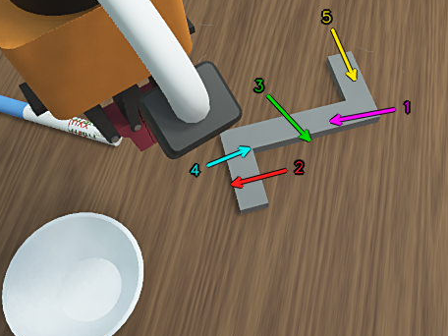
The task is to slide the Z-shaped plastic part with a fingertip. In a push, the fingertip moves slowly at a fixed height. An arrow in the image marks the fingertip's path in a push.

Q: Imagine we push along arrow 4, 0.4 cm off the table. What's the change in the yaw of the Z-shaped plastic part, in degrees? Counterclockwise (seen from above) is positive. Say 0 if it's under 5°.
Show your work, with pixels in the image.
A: The push goes from (208, 165) to (248, 148).
In the image, it goes mostly right.
The center of mass is at (300, 126).
The push's line passes through the center of mass.
Pushing right, through the center of mass, slides it with almost no turn.
Answer: 0
